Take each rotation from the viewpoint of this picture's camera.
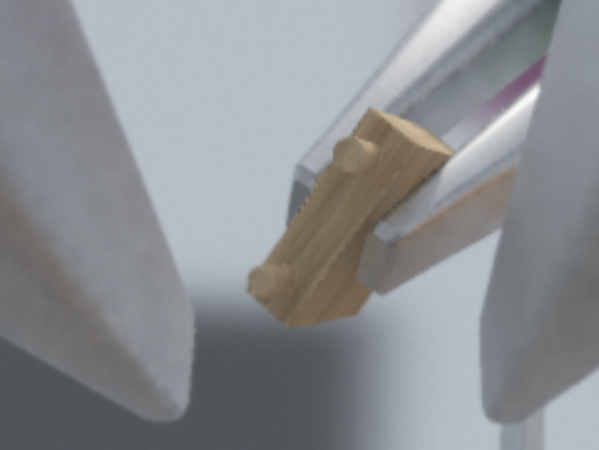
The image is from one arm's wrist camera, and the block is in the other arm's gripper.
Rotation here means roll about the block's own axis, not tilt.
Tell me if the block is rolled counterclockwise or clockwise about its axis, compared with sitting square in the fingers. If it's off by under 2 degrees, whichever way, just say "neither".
clockwise
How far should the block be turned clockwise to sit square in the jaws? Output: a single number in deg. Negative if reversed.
-4
